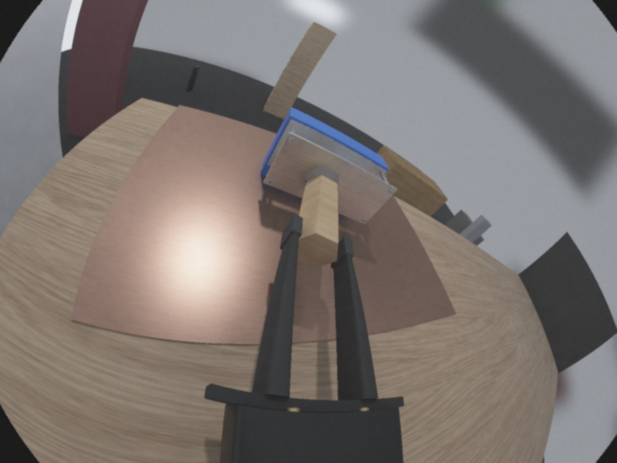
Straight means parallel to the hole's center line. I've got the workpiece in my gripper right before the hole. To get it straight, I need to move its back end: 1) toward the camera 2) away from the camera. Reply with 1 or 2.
2
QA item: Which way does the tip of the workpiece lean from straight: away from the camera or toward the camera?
The tip leans 6.5° away from the camera.
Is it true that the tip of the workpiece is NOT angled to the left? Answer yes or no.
yes
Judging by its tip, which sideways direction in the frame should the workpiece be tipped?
Left
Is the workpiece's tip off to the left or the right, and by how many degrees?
The right, 6.6°
